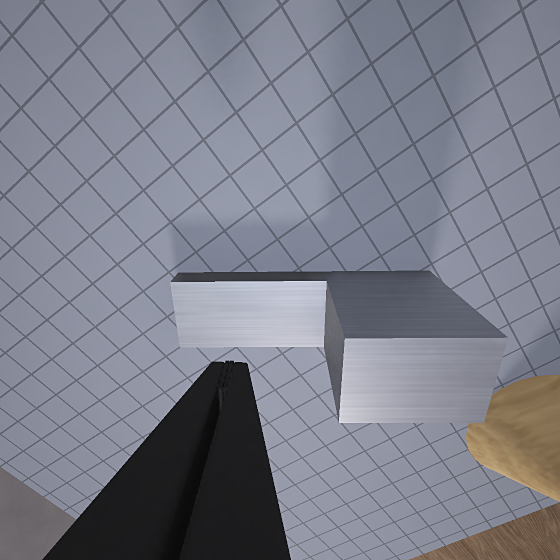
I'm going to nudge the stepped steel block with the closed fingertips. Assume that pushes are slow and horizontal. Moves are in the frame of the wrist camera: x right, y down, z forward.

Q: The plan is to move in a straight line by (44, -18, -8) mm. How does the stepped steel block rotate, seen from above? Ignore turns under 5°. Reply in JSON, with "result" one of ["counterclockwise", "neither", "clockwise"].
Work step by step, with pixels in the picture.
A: The push goes from (230, 378) to (351, 334).
In the picture, it goes mostly right.
The center of mass is at (356, 328). Projected to the push's height, it's at (371, 366).
The push's line passes above the center of mass.
Pushing right, above the center of mass, turns it clockwise.
Answer: {"result": "clockwise"}

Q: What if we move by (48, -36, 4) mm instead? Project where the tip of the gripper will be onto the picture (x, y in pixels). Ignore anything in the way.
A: (353, 283)

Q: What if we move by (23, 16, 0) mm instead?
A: (291, 421)

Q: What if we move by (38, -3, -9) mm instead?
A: (333, 378)
